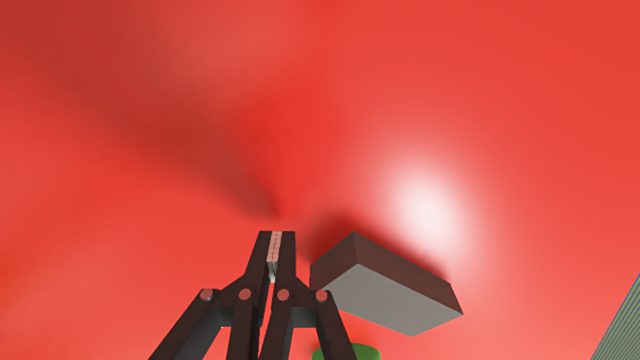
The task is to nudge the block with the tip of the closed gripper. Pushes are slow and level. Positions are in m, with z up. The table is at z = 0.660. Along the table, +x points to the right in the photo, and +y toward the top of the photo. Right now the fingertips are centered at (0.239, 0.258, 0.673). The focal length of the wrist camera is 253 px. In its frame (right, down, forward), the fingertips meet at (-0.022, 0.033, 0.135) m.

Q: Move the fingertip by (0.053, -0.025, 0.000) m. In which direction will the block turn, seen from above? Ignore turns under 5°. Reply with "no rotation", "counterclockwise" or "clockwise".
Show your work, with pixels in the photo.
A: The push goes from (278, 242) to (372, 269).
In the photo, it goes mostly right.
The center of mass is at (385, 290).
The push's line passes above the center of mass.
Pushing right, above the center of mass, turns it clockwise.
Answer: clockwise

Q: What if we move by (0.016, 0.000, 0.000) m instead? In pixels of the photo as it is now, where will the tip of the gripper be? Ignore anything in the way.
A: (308, 242)

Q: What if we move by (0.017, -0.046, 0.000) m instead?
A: (312, 289)

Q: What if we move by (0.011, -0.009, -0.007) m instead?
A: (300, 242)

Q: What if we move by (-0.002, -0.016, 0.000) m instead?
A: (277, 260)
